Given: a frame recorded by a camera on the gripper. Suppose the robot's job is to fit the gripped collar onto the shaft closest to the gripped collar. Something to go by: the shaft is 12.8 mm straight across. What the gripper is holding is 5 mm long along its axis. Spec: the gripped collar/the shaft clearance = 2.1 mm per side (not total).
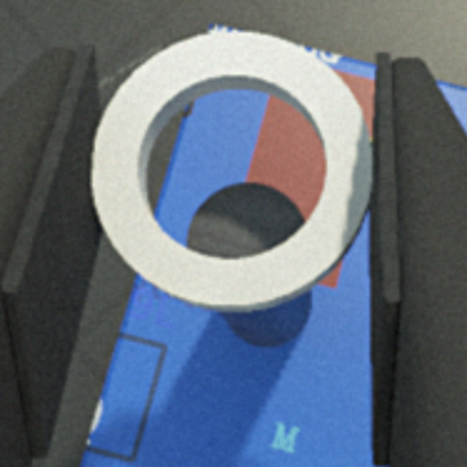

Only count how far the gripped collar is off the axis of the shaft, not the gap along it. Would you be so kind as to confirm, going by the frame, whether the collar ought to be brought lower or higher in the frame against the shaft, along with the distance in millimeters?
Lower, 4 mm
